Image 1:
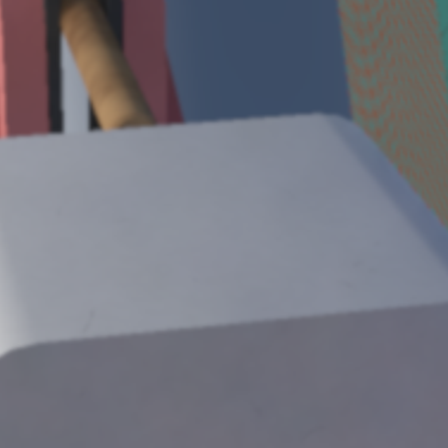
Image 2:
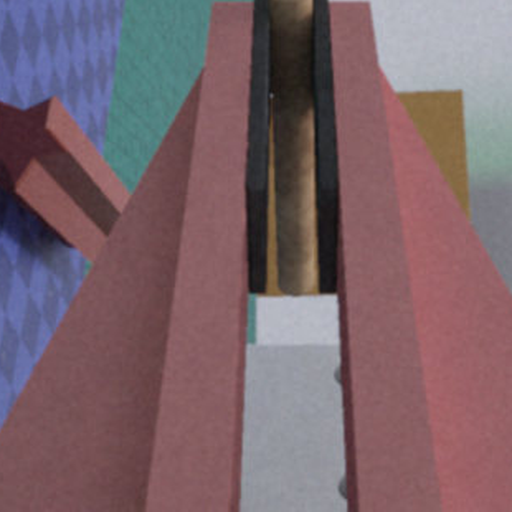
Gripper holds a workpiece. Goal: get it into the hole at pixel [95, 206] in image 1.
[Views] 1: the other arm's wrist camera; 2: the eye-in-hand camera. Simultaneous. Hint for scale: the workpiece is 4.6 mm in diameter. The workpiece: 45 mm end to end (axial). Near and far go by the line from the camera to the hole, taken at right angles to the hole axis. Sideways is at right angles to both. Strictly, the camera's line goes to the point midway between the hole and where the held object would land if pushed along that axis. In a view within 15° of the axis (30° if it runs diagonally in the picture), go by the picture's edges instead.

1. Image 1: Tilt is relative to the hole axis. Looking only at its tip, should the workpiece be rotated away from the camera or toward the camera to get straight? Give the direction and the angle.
Toward the camera, 2°
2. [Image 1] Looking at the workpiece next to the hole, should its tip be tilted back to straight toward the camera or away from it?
Its tip should be tilted back toward the camera.
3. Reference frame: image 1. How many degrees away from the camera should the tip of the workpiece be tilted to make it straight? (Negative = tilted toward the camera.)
-2°
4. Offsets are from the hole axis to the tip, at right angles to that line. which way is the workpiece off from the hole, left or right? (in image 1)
right
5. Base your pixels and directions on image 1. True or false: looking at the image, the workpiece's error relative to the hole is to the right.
True
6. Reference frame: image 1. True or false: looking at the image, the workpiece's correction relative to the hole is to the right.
False
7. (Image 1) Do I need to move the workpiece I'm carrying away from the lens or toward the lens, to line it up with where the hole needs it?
I need to move it toward the lens.
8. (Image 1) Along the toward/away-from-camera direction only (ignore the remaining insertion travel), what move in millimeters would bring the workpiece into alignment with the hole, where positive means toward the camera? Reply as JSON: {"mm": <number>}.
{"mm": 7.0}
